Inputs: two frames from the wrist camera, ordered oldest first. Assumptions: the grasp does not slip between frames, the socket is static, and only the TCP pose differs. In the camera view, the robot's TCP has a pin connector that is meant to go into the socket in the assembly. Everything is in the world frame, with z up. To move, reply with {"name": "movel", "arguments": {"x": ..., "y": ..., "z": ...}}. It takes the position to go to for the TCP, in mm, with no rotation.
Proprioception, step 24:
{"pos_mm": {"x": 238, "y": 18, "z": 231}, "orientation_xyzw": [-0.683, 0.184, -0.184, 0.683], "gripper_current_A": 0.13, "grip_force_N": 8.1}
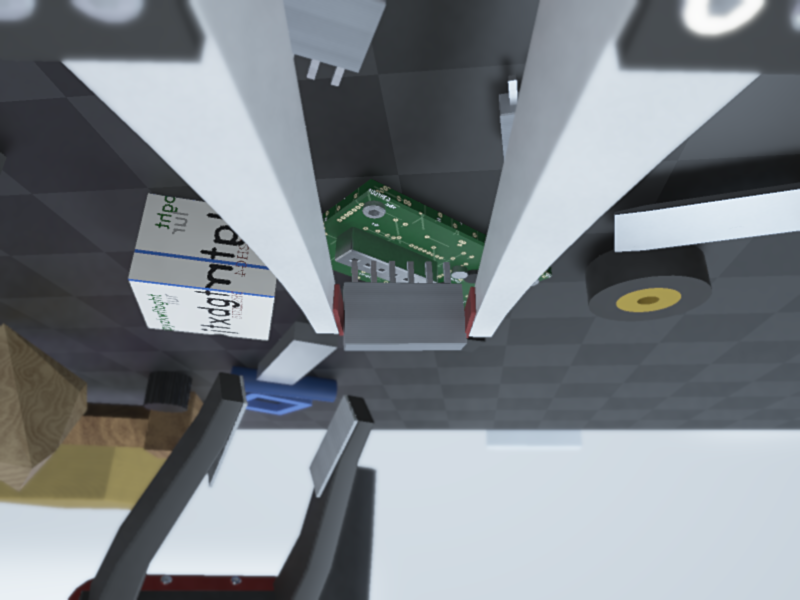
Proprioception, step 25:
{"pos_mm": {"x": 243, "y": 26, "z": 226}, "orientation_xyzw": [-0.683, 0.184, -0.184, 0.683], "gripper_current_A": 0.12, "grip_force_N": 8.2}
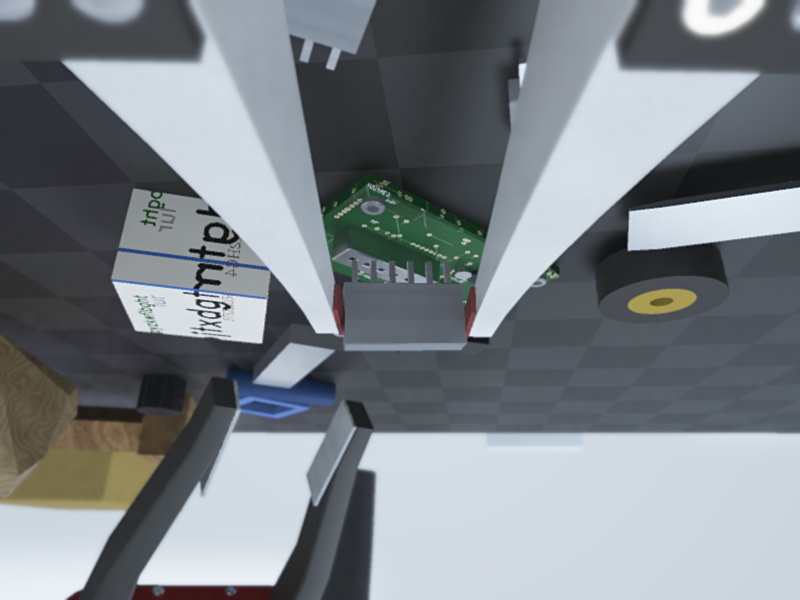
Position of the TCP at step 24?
{"x": 238, "y": 18, "z": 231}
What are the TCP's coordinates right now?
{"x": 243, "y": 26, "z": 226}
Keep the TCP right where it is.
{"name": "movel", "arguments": {"x": 243, "y": 26, "z": 226}}
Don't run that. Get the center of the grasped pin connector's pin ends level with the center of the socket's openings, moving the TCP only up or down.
{"name": "movel", "arguments": {"x": 243, "y": 26, "z": 223}}
